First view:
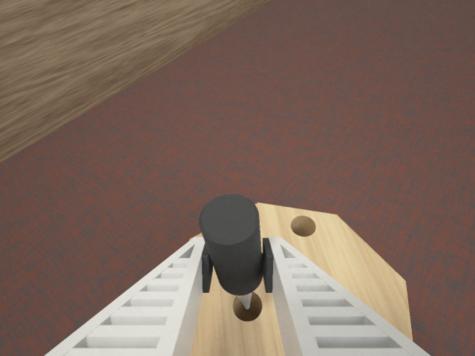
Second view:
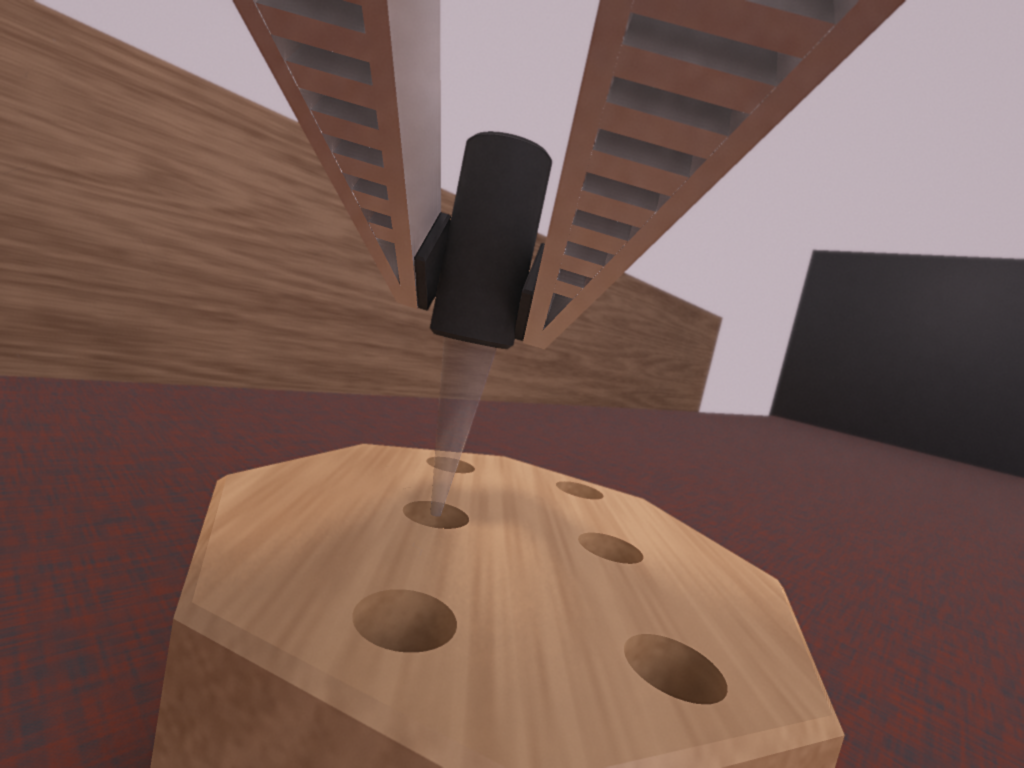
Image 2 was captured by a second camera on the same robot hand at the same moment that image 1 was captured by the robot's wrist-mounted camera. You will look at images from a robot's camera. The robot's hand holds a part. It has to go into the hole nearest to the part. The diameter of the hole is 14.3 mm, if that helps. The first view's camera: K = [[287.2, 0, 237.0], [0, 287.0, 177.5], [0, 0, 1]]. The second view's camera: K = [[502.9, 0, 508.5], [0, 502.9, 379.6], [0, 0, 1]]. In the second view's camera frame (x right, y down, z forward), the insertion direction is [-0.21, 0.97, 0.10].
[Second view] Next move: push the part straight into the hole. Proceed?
Yes. It's lined up and straight, so slide it straight in.
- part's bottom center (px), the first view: (247,306)
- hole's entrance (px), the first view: (247,305)
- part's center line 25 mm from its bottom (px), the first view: (243,286)
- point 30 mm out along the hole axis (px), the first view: (242,280)
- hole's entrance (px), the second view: (436,514)
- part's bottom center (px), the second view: (435,514)
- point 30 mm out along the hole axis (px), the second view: (464,377)
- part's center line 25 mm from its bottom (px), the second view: (458,400)
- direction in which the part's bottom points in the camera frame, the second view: [-0.21, 0.97, 0.10]
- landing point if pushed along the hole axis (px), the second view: (435,514)
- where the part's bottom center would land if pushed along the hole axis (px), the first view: (247,306)
